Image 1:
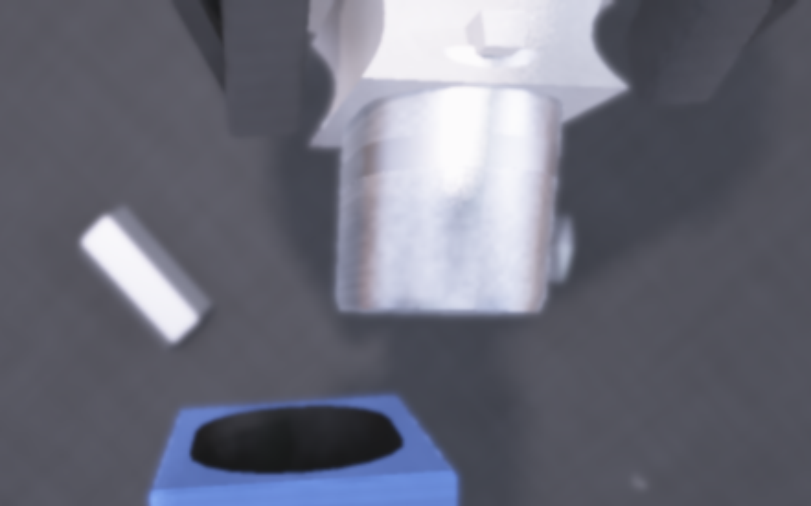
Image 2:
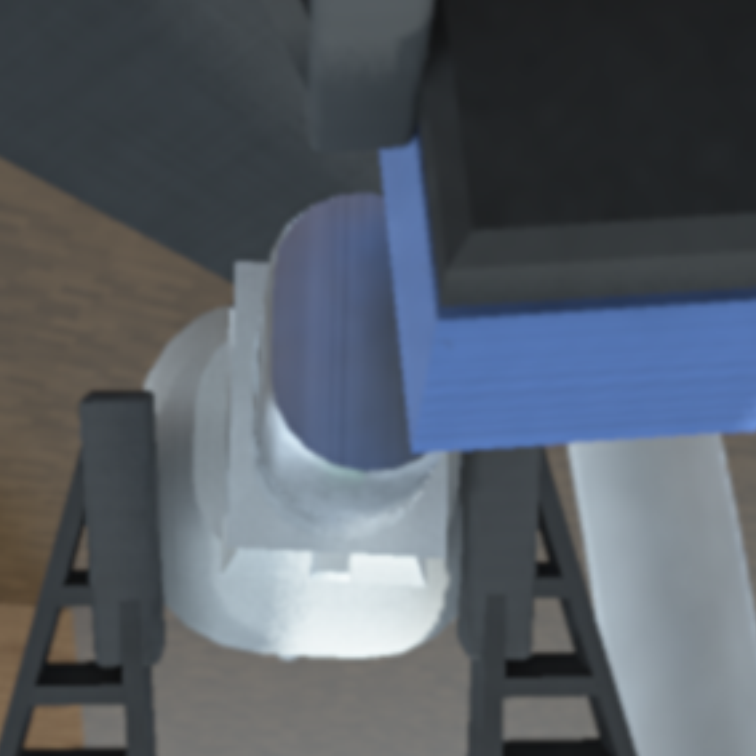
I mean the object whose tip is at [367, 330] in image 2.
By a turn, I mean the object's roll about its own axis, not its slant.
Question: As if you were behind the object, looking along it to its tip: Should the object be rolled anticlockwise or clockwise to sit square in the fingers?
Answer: clockwise
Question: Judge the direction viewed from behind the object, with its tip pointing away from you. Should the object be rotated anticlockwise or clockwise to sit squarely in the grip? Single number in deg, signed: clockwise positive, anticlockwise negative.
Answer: +2.5
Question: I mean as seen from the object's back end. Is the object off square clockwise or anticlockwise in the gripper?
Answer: anticlockwise
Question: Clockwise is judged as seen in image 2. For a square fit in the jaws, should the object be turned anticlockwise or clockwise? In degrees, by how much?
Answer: anticlockwise, 2.5°
